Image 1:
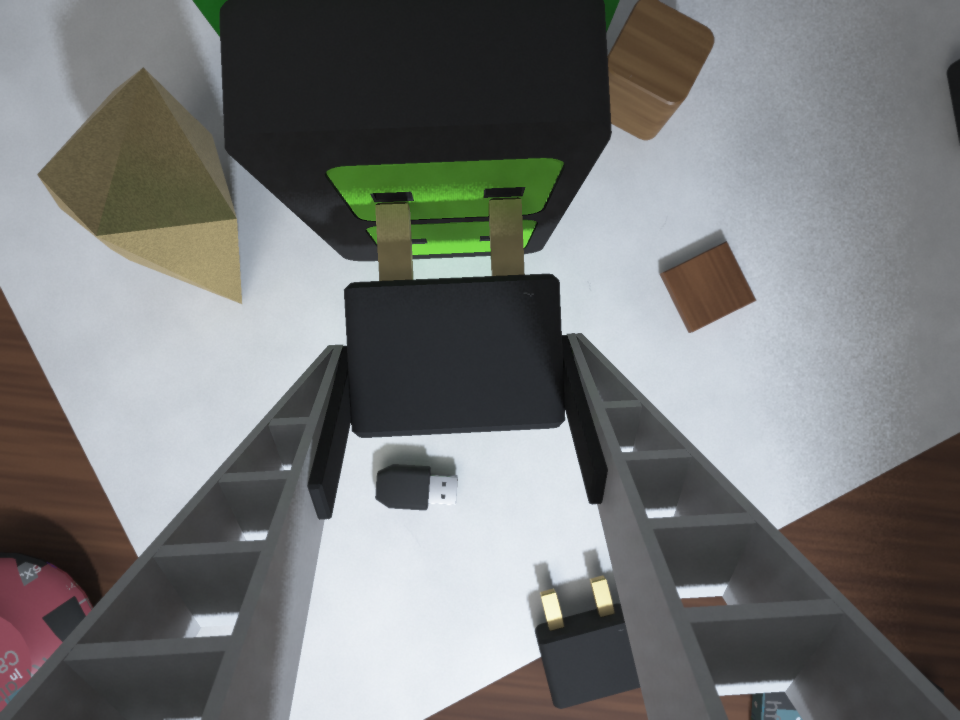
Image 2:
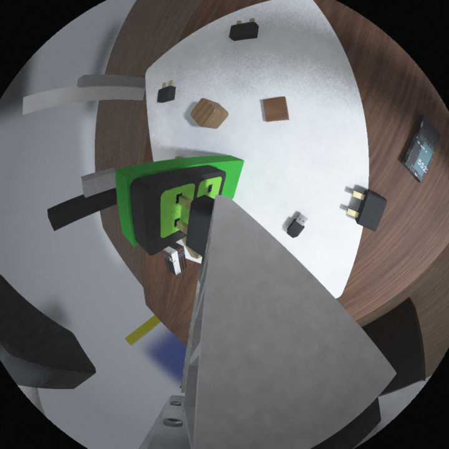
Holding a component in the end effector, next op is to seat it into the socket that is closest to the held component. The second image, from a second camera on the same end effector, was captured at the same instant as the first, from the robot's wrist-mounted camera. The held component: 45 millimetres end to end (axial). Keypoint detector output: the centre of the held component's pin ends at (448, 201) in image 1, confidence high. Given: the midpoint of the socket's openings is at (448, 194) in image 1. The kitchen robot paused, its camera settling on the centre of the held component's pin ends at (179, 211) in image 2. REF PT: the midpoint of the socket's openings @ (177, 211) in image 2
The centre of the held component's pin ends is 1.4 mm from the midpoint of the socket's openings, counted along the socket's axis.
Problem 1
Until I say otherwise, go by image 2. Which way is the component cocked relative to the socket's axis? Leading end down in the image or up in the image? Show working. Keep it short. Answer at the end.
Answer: Leading end at (179, 211)
20 mm back along its center line: (198, 223)
If it were straight, that would be at (197, 224)
The difference has a component of 1.0 px up in the image
At about 1.41 px/mm, that's 1.0 / 1.41 = 0.7 mm
Its tail end leans asin(0.7 / 20) = 2° that way, so its leading end points down in the image
=> down
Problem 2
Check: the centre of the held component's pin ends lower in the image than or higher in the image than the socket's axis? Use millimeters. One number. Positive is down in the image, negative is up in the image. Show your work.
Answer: Leading end at (179, 211), socket at (177, 211)
Gap along the axis ≈ 1.4 mm
Pushed straight in, it lands at (177, 211)
Its miss has a component of 0.0 px down in the image
Scale that way ≈ 1.3 px/mm
Offset = 0.0 / 1.3 = 0.0 mm
=> 0.0
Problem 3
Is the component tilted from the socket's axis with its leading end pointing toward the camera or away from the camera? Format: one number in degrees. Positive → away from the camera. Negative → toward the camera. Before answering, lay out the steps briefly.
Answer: Leading end at (179, 211)
20 mm back along its center line: (198, 223)
If it were straight, that would be at (197, 224)
The difference has a component of 0.6 px away from the camera
At about 0.68 px/mm, that's 0.6 / 0.68 = 0.9 mm
Its tail end leans asin(0.9 / 20) = 3° that way, so its leading end points toward the camera
=> -3
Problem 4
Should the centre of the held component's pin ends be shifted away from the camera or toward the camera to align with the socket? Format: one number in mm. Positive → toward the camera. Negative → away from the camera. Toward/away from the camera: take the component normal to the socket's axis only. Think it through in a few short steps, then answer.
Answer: Image 2: leading end at (179, 211), socket at (177, 211)
Image 1: leading end at (448, 201), socket at (448, 194)
Let g be the gap along the axis, d the offset away from image 2's camera, and s the offset downward in image 2
s ≈ 0.0 mm
In image 2 it looks 1.1 mm out along the axis: 0.79 g + 0.61 d = 1.1
In image 1 it looks 0.0 mm across the axis (right is positive): -0.65 d - 0.76 s = 0.0
Solving: g = 1.4 mm, d = 0.0 mm
=> 0.0
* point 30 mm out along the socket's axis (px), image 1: (455, 346)
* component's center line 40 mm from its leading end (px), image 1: (458, 404)
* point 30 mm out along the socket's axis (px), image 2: (207, 230)
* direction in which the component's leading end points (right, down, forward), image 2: [-0.82, -0.47, 0.32]
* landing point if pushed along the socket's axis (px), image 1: (448, 194)
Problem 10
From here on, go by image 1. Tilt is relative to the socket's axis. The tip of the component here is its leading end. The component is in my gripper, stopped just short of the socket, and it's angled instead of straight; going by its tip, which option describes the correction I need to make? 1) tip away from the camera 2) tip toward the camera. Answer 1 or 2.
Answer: 1
